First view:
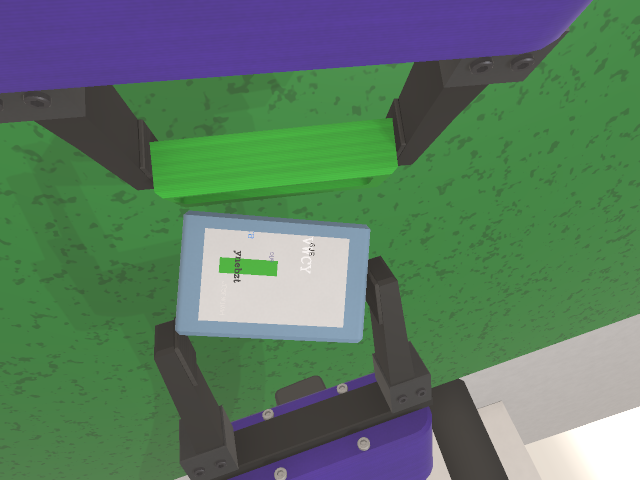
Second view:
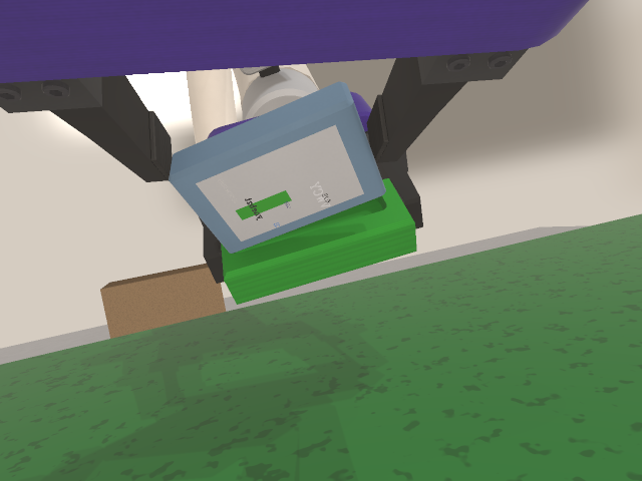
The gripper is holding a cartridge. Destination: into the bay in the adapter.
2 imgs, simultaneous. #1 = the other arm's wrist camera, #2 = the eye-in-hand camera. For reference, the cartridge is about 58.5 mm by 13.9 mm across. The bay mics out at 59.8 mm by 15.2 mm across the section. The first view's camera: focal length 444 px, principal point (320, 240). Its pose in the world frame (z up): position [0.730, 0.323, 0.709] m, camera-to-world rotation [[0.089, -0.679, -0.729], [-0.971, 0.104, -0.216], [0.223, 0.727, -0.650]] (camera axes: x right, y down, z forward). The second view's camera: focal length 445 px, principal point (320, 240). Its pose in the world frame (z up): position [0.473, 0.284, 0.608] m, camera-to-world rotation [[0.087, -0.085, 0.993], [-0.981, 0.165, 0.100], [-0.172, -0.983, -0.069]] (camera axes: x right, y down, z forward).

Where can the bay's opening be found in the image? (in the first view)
(275, 191)
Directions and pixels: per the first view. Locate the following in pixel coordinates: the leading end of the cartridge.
(279, 218)
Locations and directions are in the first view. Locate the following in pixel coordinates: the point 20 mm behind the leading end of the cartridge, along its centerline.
(274, 280)
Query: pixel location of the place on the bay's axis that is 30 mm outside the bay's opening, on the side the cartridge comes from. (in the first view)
(286, 287)
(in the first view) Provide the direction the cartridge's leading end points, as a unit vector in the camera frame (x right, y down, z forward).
[0.07, -1.00, 0.01]
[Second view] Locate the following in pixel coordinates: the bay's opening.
(305, 218)
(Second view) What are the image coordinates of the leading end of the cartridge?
(304, 214)
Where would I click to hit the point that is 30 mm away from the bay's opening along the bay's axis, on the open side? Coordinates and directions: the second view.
(286, 151)
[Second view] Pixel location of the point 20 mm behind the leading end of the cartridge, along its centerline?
(280, 173)
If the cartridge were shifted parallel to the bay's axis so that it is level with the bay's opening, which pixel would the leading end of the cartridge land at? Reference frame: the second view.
(309, 230)
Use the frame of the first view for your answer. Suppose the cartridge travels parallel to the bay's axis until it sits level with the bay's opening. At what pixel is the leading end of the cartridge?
(276, 194)
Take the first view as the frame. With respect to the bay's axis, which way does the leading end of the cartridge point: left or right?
right
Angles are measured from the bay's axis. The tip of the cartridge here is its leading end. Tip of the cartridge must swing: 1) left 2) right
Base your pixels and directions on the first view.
1
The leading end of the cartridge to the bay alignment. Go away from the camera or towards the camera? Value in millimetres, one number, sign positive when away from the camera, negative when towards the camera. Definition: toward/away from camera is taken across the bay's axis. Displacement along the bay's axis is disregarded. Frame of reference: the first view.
-6.8
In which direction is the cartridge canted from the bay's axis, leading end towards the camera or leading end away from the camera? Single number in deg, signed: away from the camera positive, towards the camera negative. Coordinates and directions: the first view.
-2
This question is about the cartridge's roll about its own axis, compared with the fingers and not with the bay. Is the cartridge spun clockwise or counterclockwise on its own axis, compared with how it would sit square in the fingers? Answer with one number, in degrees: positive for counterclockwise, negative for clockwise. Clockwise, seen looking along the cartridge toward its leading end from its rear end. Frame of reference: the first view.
1
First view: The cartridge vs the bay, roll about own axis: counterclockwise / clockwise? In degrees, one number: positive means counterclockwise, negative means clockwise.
-5
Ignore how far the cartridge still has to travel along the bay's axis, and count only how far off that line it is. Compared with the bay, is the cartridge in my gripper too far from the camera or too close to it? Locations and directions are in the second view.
It's too close to the camera.
